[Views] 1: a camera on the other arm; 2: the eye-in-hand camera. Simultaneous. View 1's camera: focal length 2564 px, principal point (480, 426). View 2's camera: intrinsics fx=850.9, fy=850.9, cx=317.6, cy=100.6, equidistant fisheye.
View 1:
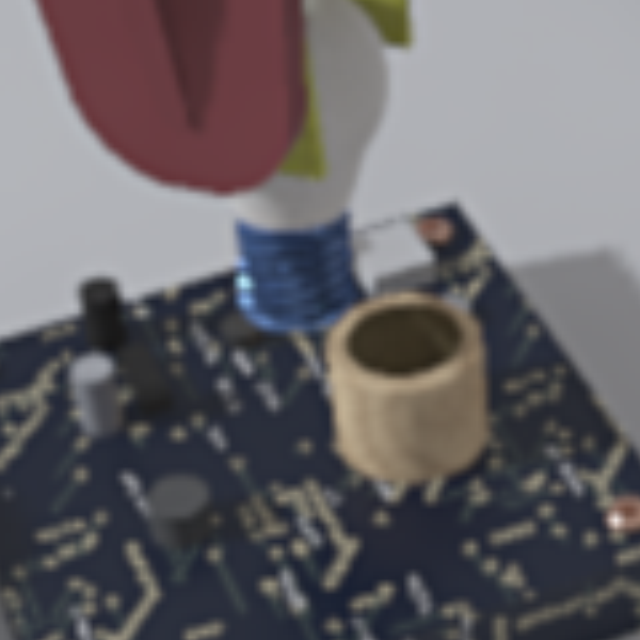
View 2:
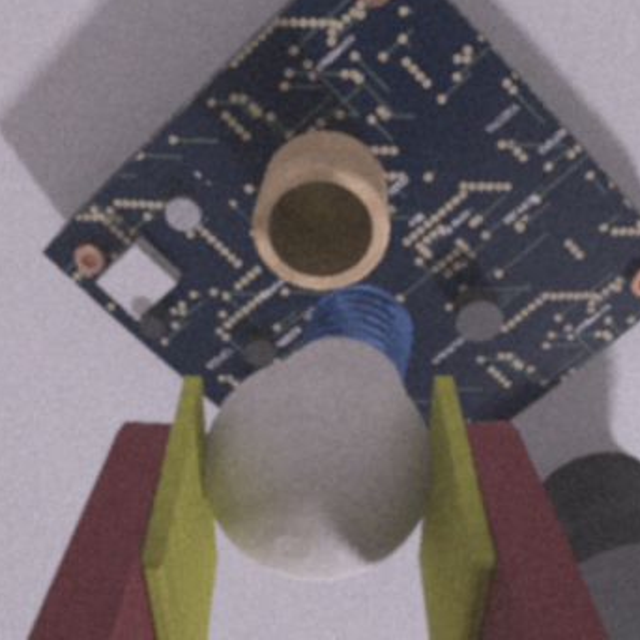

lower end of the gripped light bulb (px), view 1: (298, 304)
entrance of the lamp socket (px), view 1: (403, 339)
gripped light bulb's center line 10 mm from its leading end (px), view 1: (292, 219)
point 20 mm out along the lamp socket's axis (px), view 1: (387, 185)
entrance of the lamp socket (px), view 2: (320, 230)
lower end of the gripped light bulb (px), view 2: (362, 326)
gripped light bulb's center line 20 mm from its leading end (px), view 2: (329, 433)
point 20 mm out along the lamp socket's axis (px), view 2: (310, 316)
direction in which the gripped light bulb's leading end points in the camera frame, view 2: [0.20, -0.28, 0.94]
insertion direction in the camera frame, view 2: [0.05, -0.27, 0.96]
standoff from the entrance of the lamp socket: 6.5 mm
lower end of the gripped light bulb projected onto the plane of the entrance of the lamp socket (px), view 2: (362, 298)
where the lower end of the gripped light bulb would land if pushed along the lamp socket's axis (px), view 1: (304, 353)
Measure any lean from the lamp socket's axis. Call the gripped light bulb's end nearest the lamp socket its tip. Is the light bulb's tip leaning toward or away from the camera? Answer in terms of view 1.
It's leaning toward the camera.
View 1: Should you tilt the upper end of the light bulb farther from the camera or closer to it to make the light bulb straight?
closer
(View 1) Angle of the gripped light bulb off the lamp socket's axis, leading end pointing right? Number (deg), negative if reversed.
-3.3
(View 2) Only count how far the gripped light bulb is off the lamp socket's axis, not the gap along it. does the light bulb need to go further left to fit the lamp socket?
yes
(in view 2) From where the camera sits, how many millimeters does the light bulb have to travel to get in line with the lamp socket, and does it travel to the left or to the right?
5.5 mm, to the left
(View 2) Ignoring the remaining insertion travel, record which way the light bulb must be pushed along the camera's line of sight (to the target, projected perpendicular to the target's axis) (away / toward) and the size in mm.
Toward, 8.9 mm
